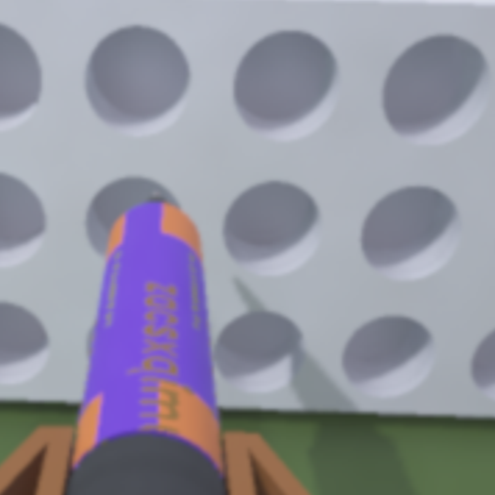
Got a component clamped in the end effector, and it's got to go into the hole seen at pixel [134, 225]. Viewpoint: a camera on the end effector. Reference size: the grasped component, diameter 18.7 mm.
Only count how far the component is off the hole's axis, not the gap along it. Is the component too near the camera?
Yes
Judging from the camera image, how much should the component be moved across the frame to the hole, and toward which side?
5.1 mm toward the left
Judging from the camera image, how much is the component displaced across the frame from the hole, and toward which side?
5.1 mm toward the right
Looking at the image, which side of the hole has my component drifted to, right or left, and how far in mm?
Right, 5.1 mm
